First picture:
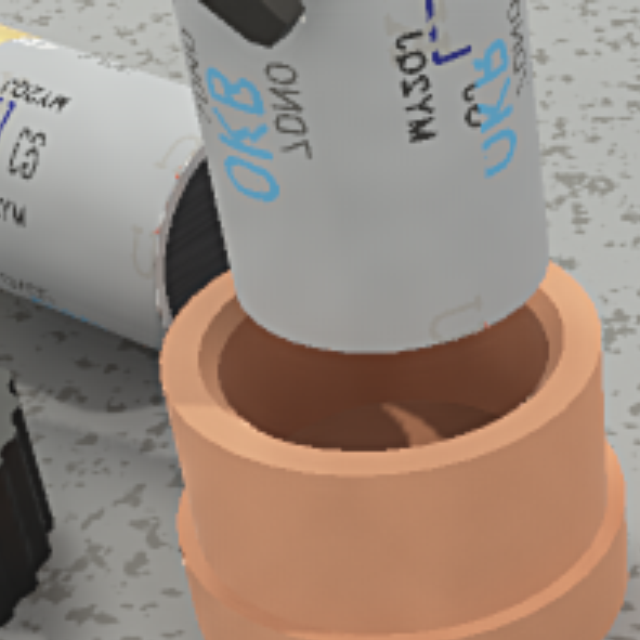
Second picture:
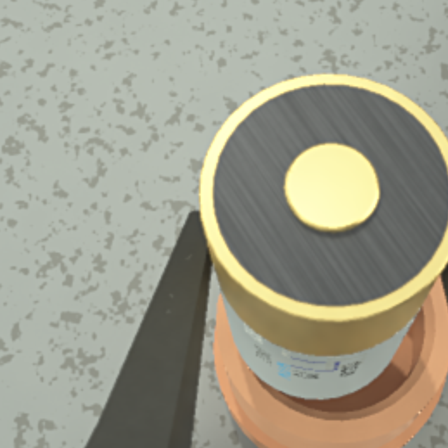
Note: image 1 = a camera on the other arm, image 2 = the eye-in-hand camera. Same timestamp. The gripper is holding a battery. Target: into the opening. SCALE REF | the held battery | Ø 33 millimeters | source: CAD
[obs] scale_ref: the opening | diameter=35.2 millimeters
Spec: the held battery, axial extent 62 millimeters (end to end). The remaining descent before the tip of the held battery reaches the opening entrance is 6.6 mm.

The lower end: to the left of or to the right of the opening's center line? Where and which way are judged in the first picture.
Right
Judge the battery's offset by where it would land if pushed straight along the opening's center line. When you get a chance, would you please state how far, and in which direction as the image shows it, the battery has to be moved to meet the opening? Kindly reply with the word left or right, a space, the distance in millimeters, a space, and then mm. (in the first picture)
left 2.1 mm
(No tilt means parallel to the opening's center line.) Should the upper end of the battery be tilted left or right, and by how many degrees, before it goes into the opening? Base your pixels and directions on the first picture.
Right, 1.6 degrees
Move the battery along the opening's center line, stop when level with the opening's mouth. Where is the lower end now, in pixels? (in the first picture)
[400, 322]
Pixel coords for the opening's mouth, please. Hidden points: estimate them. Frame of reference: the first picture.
[382, 341]
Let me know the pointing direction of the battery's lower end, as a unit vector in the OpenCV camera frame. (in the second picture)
[0.02, 0.40, 0.92]
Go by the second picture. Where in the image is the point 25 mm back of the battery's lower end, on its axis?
[321, 271]
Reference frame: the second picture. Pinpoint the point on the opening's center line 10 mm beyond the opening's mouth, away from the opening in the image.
[338, 303]
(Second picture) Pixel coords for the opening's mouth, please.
[335, 318]
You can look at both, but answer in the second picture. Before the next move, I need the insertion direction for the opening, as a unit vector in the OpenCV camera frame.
[0.02, 0.44, 0.90]
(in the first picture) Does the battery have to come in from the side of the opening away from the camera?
Yes
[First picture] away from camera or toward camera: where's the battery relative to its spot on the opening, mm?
away from camera, 3.3 mm
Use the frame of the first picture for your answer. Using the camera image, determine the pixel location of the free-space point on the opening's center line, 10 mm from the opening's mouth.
[371, 258]
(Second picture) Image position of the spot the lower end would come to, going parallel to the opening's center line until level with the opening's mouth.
[315, 318]
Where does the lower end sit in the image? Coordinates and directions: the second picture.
[316, 309]
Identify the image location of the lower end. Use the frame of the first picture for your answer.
[393, 268]
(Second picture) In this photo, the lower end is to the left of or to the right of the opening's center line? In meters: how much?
0.0039 m left
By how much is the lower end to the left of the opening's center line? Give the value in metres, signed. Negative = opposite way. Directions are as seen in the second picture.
0.0039
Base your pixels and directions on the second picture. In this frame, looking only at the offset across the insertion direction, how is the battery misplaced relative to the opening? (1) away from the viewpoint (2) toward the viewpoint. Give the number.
2
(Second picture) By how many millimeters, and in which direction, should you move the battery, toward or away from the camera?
0.8 mm away from the camera
